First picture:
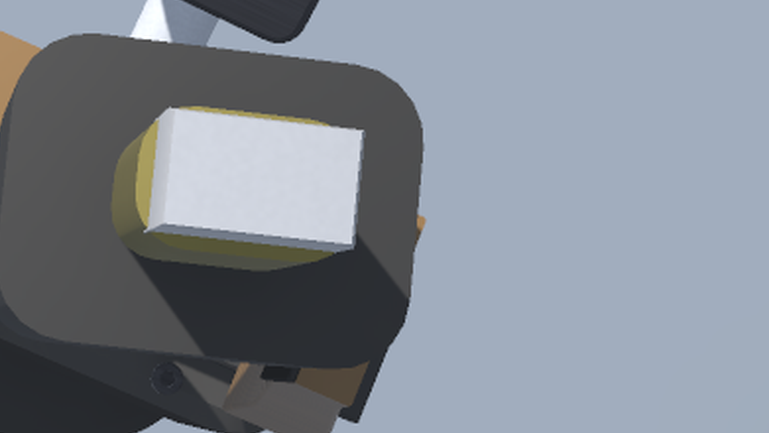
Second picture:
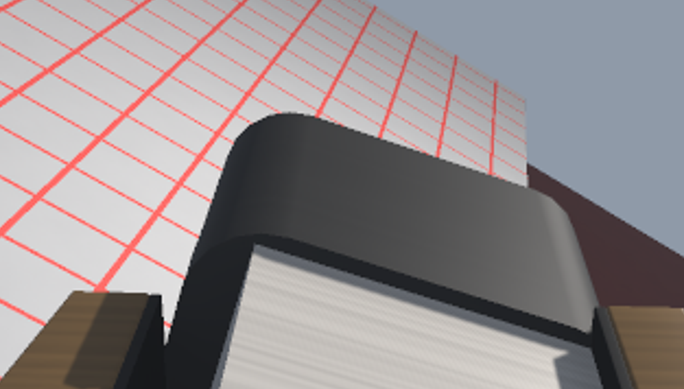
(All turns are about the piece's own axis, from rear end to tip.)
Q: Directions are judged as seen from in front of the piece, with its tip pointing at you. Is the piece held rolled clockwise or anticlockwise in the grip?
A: Anticlockwise
